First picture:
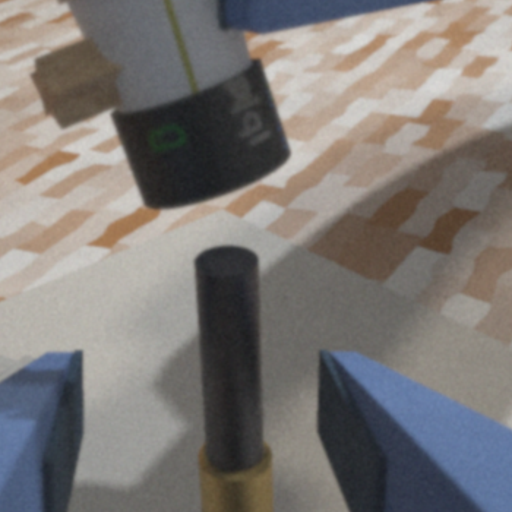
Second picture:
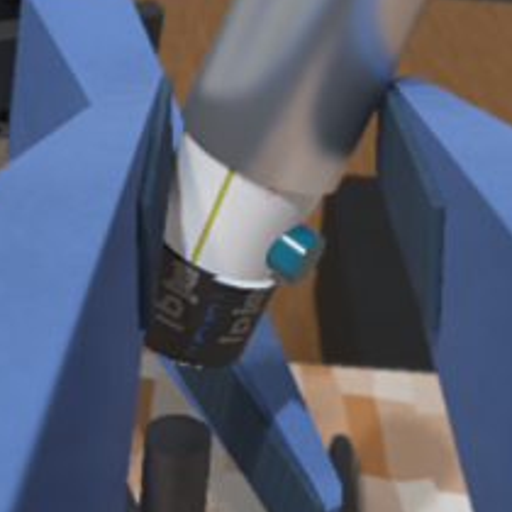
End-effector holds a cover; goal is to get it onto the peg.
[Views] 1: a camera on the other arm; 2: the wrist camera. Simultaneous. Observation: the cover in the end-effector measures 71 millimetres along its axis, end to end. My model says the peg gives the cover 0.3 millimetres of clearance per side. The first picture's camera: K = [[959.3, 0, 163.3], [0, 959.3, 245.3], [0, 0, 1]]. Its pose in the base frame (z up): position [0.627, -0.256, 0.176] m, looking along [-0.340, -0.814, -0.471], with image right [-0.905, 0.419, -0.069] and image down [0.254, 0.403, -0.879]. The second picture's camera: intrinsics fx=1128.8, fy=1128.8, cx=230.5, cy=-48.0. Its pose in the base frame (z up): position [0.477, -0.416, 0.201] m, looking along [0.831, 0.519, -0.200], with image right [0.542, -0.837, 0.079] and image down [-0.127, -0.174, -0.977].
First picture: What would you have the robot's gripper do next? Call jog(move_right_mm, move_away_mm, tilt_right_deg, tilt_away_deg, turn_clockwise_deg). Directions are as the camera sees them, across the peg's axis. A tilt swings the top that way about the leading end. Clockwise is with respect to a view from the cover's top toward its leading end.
jog(0.6, 3.9, 16, -11, 0)
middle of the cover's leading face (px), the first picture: (217, 179)
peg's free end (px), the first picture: (226, 260)
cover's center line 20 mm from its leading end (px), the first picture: (158, 13)
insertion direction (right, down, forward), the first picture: [0.07, 0.88, 0.47]
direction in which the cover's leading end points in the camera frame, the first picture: [0.34, 0.90, 0.26]
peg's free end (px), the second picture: (178, 434)
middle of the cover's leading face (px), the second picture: (175, 318)
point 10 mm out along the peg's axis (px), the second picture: (183, 359)
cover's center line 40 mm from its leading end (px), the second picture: (316, 29)
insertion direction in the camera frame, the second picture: [-0.08, 0.98, 0.20]
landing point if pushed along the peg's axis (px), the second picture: (168, 415)
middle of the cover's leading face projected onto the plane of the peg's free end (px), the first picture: (222, 276)
